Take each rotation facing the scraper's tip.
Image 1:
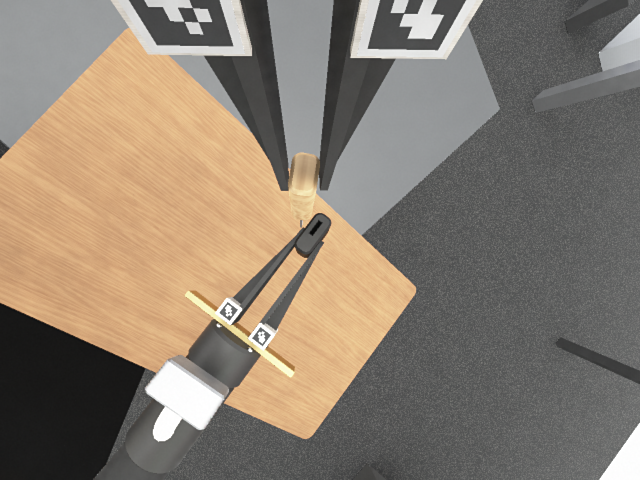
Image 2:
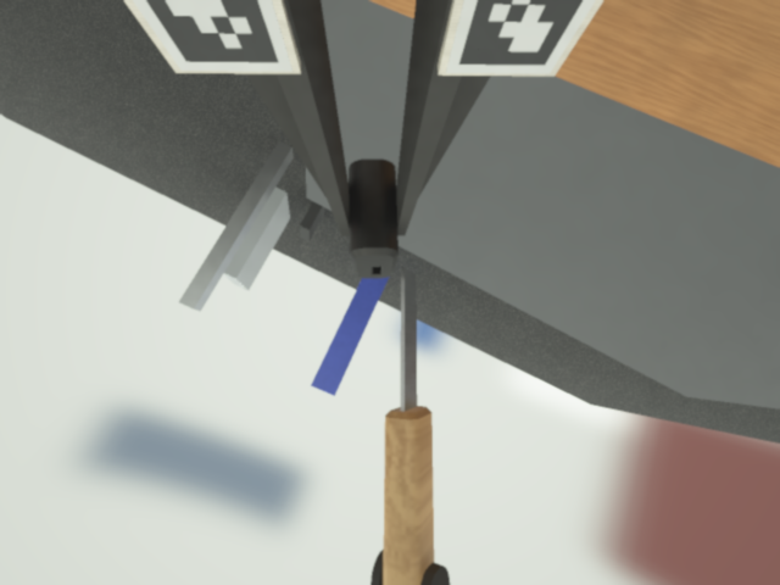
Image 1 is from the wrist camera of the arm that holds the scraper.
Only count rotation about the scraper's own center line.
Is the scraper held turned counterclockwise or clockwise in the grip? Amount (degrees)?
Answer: 10° counterclockwise
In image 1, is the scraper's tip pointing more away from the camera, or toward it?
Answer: away
